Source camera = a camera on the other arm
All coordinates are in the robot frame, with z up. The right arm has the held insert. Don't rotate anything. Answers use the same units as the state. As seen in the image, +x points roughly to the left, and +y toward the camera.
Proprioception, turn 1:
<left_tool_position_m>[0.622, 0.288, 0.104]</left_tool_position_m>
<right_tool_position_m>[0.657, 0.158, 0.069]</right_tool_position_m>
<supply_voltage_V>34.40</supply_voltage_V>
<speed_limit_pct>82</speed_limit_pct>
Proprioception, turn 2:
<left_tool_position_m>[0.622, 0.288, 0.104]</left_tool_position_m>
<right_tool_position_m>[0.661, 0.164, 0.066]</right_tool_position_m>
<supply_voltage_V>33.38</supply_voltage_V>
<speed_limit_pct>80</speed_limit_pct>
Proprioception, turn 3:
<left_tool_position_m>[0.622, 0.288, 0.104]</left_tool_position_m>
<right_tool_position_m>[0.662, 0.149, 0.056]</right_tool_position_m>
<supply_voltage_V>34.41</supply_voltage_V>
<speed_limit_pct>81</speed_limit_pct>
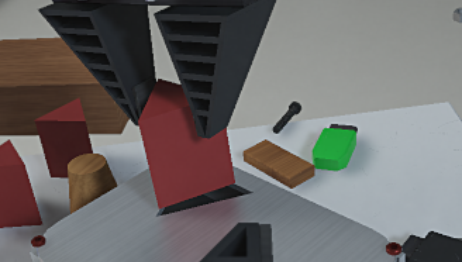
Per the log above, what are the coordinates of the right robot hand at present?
[0.662, 0.149, 0.056]
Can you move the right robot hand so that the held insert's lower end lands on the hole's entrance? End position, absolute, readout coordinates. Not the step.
[0.659, 0.149, 0.053]
